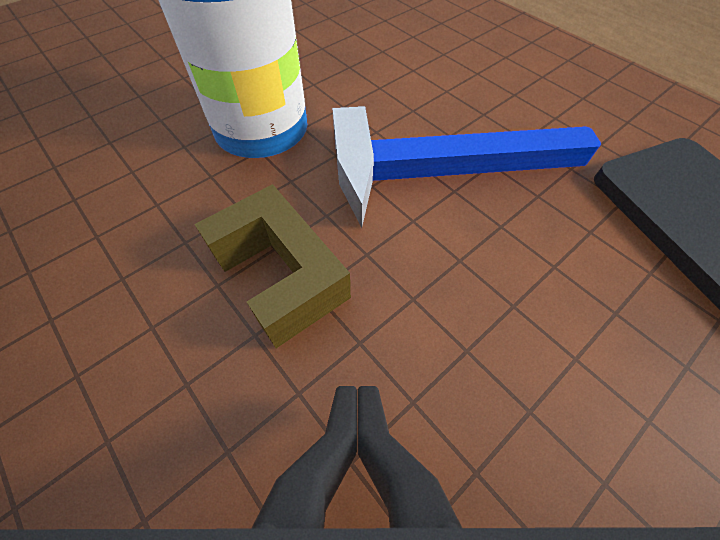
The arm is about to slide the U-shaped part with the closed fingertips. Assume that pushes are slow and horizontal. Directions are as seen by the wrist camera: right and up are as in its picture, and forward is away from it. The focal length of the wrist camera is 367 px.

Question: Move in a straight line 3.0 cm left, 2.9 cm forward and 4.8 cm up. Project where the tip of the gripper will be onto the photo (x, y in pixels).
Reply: (294, 276)

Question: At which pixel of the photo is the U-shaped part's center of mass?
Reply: (281, 257)

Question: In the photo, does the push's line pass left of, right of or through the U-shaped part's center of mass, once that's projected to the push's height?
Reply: Through it

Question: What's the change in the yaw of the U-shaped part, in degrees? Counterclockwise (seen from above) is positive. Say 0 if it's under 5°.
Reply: 0
